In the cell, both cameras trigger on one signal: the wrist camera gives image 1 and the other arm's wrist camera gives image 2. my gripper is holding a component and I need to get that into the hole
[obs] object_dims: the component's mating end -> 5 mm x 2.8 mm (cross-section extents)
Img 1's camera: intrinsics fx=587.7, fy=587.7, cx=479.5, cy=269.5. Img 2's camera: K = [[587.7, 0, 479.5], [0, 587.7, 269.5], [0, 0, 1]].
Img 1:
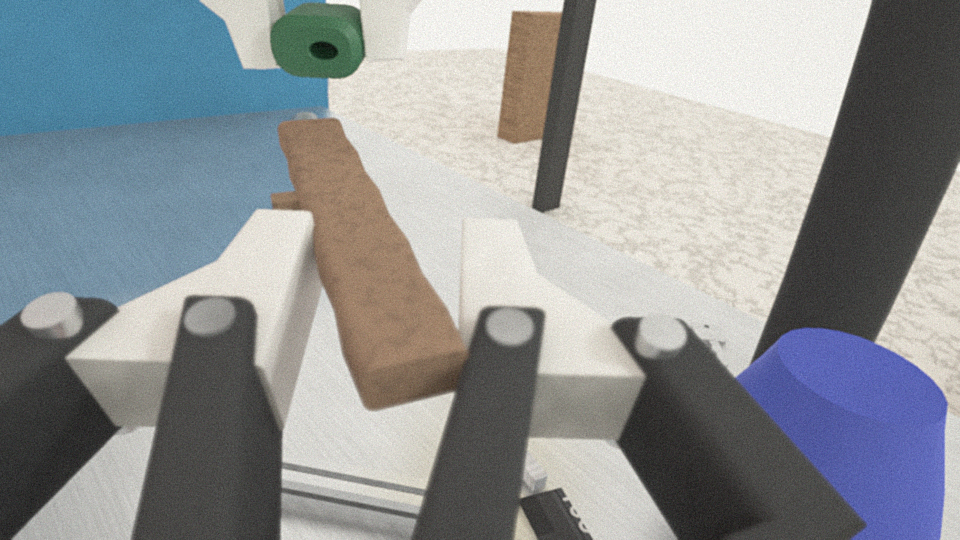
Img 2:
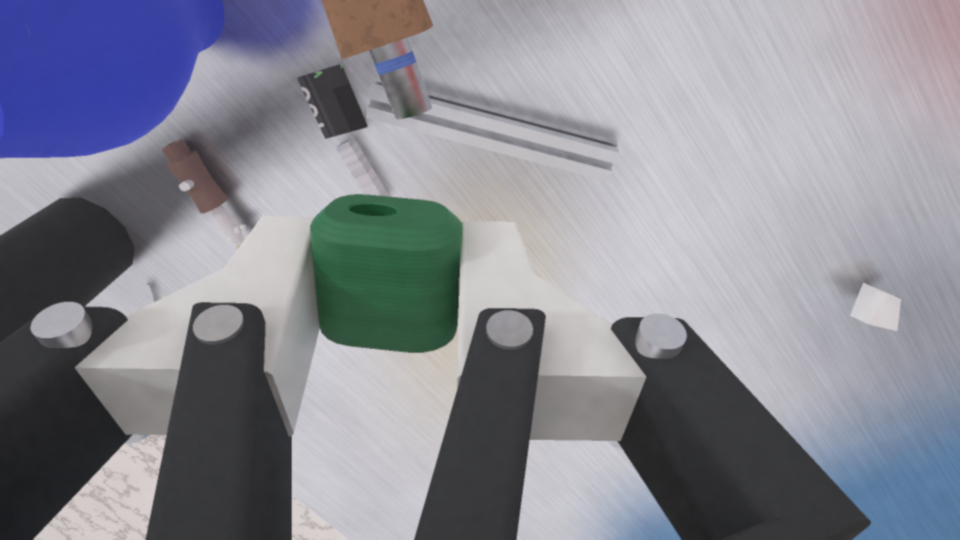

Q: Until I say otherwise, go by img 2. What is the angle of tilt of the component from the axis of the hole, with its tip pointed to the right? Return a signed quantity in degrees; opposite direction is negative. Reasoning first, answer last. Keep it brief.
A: Tip at [414, 113]
10 mm back along its center line: [384, 33]
If it were straight, that would be at [414, 29]
The difference has a component of 30.3 px to the left
At about 8.55 px/mm, that's 30.3 / 8.55 = 3.5 mm
Its back end leans asin(3.5 / 10) = 20° that way, so its tip points to the right
Answer: +20
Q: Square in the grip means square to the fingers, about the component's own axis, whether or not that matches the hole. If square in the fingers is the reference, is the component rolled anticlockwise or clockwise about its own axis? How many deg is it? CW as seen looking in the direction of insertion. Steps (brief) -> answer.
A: Across its tip, its midline runs from [396, 119] to [432, 108]
Square in the fingers, that would run from [396, 119] to [432, 108]
So it's rolled about 0°
Answer: 0 degrees
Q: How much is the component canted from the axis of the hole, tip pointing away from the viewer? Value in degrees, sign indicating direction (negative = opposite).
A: -4
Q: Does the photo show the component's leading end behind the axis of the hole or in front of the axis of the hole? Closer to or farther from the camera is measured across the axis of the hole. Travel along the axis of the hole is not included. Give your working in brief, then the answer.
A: Img 2: tip at [414, 113], hole at [373, 208]
Img 1: tip at [304, 118], hole at [323, 51]
Let g be the gap along the axis, d the offset away from img 2's camera, and s the offset to the right in img 2
s ≈ 5.1 mm
In img 2 it looks 11.9 mm out along the axis: 0.91 g + 0.41 d - 0.02 s = 11.9
In img 1 it looks 5.6 mm across the axis (right is positive): 0.85 d - 0.53 s = 5.6
Solving: g = 8.8 mm, d = 9.8 mm
Answer: behind
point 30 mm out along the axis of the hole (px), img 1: [280, 97]
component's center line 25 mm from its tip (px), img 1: [325, 168]
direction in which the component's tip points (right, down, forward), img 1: [-0.37, -0.52, 0.77]
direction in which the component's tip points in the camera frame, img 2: [0.30, 0.84, 0.46]
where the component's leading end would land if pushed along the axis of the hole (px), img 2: [413, 178]
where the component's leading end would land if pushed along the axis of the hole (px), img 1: [314, 104]
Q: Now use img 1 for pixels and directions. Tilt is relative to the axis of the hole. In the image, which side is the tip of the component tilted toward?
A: Left
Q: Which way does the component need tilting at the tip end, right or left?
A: Right
